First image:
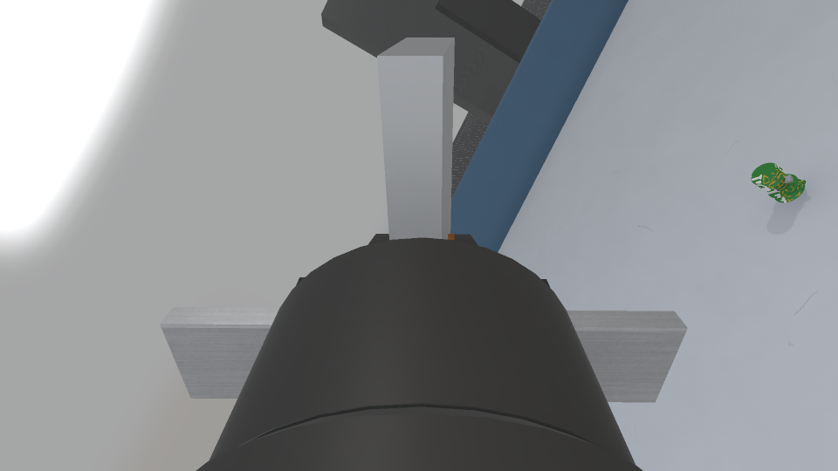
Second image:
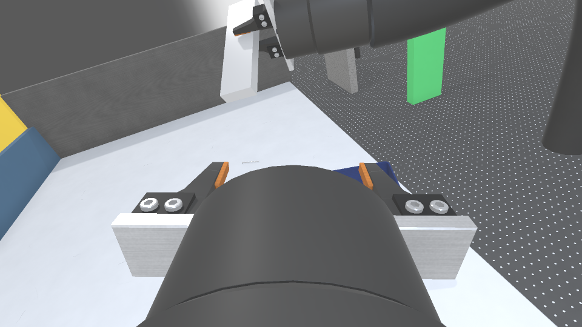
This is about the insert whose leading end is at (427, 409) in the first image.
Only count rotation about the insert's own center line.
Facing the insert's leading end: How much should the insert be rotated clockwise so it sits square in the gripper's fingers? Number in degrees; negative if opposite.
7
